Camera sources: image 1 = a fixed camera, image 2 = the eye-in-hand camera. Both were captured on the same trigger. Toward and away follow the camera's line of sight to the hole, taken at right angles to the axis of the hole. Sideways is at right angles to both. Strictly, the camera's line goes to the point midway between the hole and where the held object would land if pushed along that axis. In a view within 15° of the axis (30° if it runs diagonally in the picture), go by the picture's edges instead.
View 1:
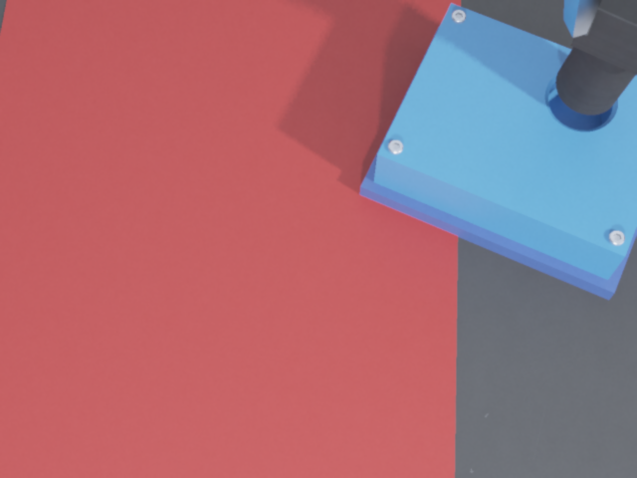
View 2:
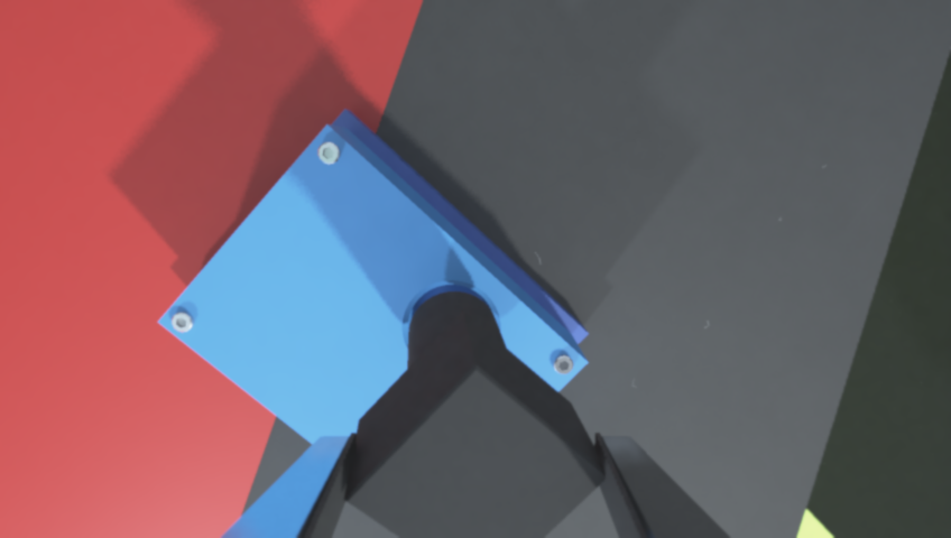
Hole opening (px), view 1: (581, 99)
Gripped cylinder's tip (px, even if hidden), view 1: (585, 88)
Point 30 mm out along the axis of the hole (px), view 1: (599, 60)
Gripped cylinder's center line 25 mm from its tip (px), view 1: (606, 57)
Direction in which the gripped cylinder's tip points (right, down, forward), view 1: [-0.10, 0.34, 0.93]
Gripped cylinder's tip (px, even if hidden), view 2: (453, 331)
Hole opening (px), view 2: (451, 328)
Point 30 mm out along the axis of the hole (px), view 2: (449, 366)
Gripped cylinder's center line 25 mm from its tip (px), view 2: (459, 368)
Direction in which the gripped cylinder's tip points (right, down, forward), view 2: [-0.10, -0.26, 0.96]
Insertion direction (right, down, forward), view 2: [-0.02, -0.21, 0.98]
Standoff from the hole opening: 6.5 mm
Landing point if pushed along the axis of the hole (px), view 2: (453, 324)
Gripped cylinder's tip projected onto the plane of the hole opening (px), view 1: (581, 96)
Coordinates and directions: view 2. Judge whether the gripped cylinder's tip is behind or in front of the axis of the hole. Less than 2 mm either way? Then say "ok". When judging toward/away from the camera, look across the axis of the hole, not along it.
ok
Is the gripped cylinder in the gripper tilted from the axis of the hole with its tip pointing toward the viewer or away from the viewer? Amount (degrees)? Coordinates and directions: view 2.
Toward, 3°
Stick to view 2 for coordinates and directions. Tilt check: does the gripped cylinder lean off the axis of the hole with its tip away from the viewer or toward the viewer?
Toward
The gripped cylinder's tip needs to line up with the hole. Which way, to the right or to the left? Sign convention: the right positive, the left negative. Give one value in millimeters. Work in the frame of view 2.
-0.5
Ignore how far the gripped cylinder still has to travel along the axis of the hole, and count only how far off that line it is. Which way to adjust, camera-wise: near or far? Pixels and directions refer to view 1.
Near.
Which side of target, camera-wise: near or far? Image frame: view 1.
Far.
